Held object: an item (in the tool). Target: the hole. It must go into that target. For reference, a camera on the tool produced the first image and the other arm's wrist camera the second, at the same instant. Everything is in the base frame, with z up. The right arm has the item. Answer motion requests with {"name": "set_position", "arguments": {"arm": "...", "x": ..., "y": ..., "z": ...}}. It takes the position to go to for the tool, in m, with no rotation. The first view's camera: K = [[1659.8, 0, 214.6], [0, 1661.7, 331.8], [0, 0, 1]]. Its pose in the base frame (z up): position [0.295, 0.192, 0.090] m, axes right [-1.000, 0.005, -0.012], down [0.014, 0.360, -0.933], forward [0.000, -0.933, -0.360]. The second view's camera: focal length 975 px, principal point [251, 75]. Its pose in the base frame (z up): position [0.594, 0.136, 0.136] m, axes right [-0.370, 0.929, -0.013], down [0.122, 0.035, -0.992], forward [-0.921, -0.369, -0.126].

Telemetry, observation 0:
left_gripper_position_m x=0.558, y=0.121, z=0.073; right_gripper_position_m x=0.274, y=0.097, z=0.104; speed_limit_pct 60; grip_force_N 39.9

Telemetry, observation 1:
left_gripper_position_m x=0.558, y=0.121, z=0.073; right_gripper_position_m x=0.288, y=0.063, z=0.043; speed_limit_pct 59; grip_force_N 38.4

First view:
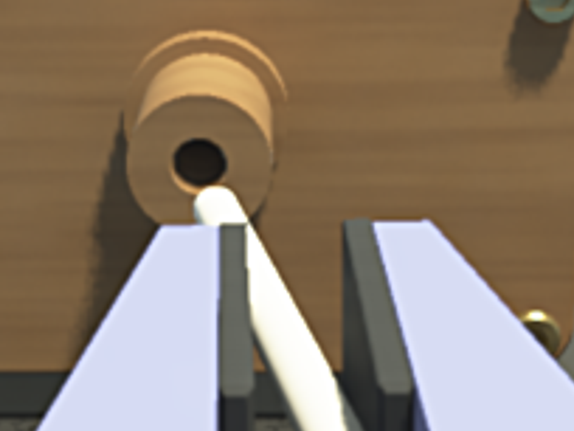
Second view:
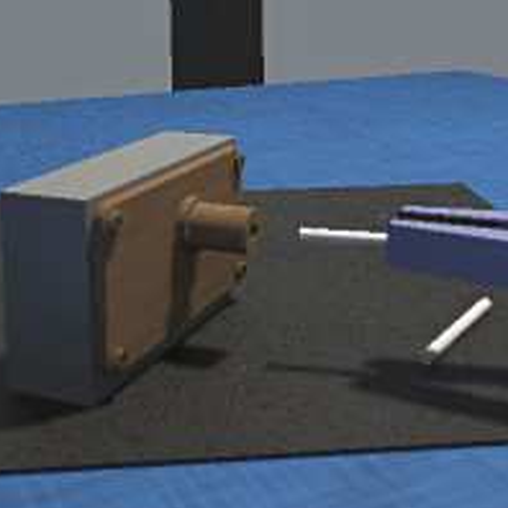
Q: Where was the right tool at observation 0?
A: x=0.274, y=0.097, z=0.104

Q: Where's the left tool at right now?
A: x=0.558, y=0.121, z=0.073

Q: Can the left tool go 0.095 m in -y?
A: {"name": "set_position", "arguments": {"arm": "left", "x": 0.558, "y": 0.026, "z": 0.073}}

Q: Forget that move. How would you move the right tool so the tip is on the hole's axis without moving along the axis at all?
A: {"name": "set_position", "arguments": {"arm": "right", "x": 0.290, "y": 0.063, "z": 0.043}}
